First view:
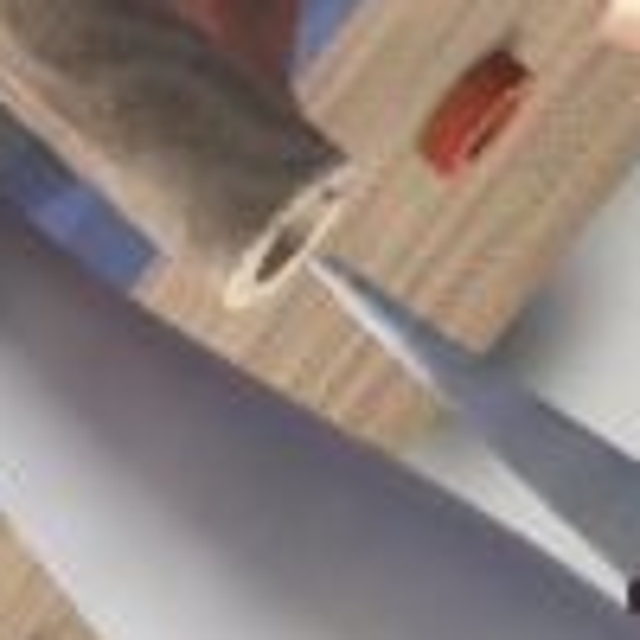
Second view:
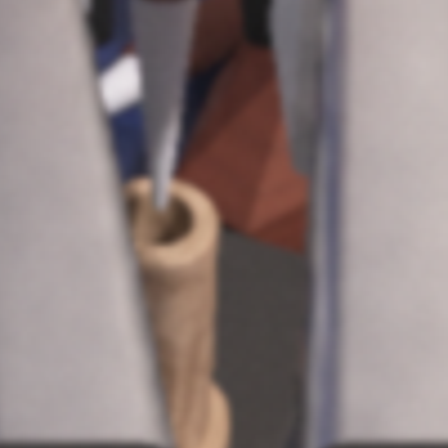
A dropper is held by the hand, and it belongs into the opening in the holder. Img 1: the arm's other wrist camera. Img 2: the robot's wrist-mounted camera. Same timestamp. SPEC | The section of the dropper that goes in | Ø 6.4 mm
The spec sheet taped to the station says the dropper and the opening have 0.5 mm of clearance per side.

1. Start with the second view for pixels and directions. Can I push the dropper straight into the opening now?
Yes. It's lined up and straight, so slide it straight in.
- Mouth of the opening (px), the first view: [295, 237]
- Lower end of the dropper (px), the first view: [313, 255]
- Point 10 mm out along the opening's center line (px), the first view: [424, 347]
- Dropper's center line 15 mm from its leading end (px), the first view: [510, 420]
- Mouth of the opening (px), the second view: [156, 218]
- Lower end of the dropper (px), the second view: [159, 204]
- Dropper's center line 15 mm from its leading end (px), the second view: [161, 78]
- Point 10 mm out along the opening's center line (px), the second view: [158, 136]
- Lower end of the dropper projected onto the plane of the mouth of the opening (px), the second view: [159, 216]
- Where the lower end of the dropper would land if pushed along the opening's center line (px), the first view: [295, 239]
